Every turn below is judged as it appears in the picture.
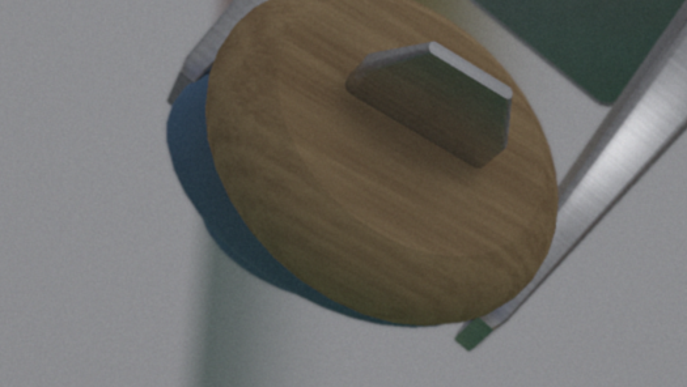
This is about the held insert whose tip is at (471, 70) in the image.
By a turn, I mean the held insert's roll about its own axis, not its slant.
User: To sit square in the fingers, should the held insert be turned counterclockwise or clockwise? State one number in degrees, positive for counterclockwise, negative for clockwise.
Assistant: -18
